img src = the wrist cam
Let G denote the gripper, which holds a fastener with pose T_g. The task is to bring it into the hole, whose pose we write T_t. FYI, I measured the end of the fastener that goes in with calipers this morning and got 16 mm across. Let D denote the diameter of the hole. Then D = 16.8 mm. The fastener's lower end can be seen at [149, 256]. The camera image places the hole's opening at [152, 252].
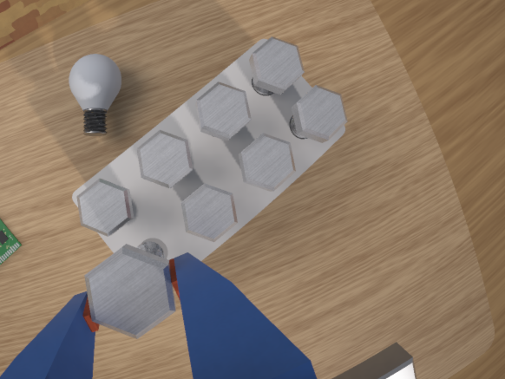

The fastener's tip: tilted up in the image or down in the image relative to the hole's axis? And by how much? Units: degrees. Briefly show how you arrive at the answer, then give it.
Tip at [149, 256]
50 mm back along its center line: [142, 270]
If it were straight, that would be at [140, 271]
The difference has a component of 1.7 px up in the image
At about 2.39 px/mm, that's 1.7 / 2.39 = 0.7 mm
Its rear end leans asin(0.7 / 50) = 1° that way, so its tip points down in the image
So: 1 degree down

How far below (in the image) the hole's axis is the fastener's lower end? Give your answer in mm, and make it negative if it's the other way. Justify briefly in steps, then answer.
Tip at [149, 256], hole at [152, 252]
Gap along the axis ≈ 19.8 mm
Pushed straight in, it lands at [151, 251]
Its miss has a component of 1.1 px up in the image
Scale that way ≈ 1.74 px/mm
Offset = 1.1 / 1.74 = 0.6 mm
So: -0.6

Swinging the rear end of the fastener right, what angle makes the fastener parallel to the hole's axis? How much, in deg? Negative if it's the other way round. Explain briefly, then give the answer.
Tip at [149, 256]
50 mm back along its center line: [142, 270]
If it were straight, that would be at [140, 271]
The difference has a component of 2.0 px right
At about 2.49 px/mm, that's 2.0 / 2.49 = 0.8 mm
Its rear end leans asin(0.8 / 50) = 1° that way, so its tip points left
So: -1
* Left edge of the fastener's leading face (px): [135, 255]
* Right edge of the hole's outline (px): [167, 252]
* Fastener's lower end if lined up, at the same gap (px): [150, 257]
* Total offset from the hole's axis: 0.8 mm
